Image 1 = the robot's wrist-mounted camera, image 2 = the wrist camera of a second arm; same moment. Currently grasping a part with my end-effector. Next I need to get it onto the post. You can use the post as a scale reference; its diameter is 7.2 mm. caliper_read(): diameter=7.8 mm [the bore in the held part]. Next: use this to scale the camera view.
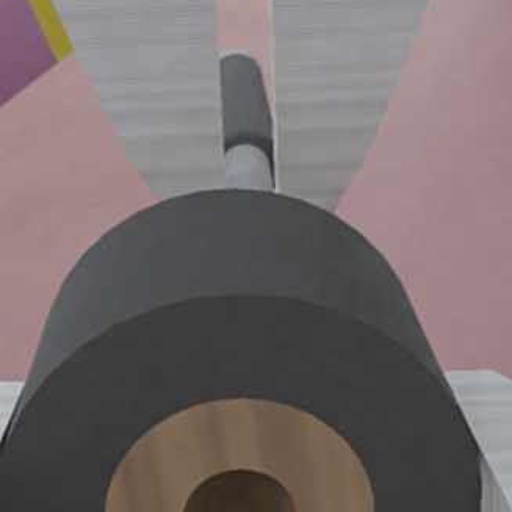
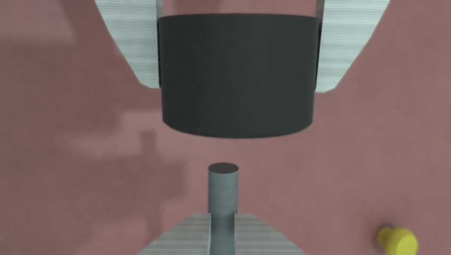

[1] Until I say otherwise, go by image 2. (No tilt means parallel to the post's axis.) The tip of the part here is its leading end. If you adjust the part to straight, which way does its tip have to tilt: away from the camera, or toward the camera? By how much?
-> Away from the camera, 2 degrees
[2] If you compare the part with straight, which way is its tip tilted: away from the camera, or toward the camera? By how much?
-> Toward the camera, 2 degrees
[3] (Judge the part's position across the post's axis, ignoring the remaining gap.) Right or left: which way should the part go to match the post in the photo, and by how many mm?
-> Left, 3 mm
